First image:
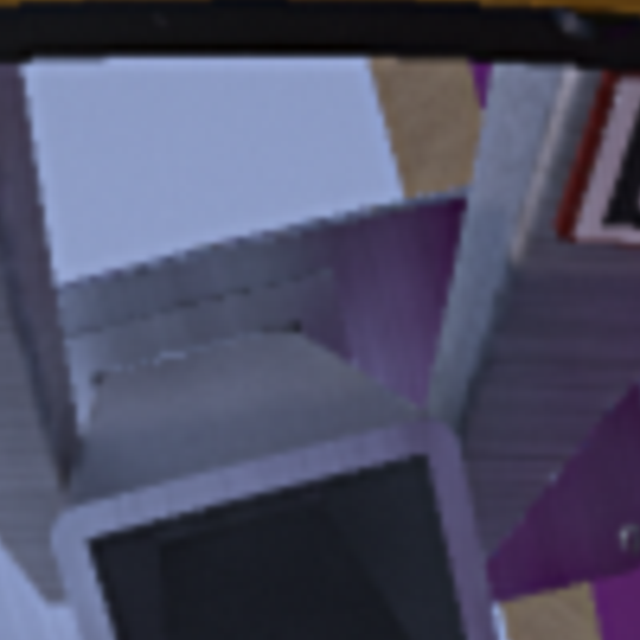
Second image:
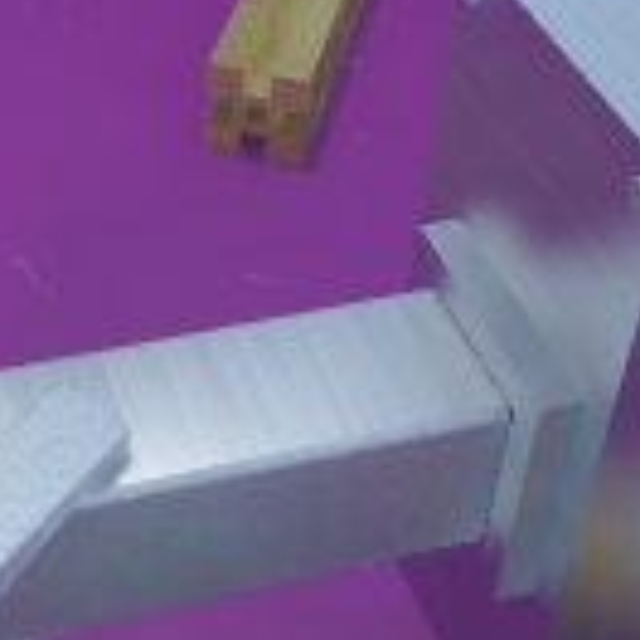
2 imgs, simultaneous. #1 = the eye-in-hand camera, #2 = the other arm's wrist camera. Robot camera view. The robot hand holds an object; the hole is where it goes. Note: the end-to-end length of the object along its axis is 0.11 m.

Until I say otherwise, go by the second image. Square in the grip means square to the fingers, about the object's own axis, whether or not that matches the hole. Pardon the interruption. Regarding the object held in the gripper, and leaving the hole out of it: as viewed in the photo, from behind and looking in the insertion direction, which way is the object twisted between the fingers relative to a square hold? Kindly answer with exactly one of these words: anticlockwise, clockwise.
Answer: anticlockwise
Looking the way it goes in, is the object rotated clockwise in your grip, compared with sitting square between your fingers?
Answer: No
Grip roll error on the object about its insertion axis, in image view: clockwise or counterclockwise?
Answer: counterclockwise
